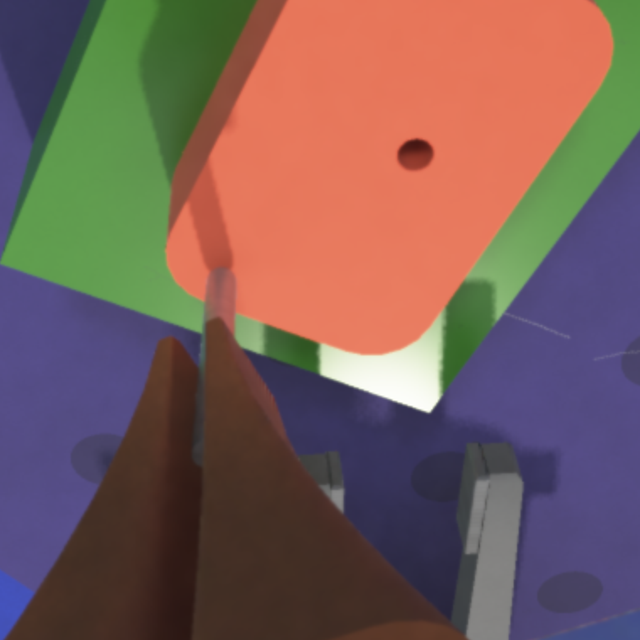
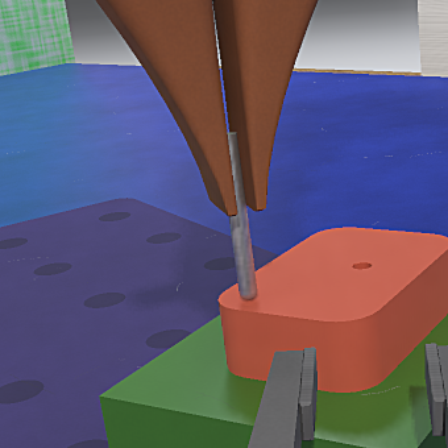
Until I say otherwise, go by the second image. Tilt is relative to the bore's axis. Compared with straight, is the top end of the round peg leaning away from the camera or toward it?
Away
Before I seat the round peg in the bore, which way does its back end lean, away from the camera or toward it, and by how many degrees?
Away from the camera, by 5 degrees.
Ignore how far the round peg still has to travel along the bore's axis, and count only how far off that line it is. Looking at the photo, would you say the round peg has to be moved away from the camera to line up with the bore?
Yes
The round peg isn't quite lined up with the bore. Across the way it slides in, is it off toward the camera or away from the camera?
toward
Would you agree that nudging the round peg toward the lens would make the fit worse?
Yes
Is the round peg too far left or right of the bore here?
left
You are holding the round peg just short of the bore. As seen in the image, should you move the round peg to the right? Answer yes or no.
Yes
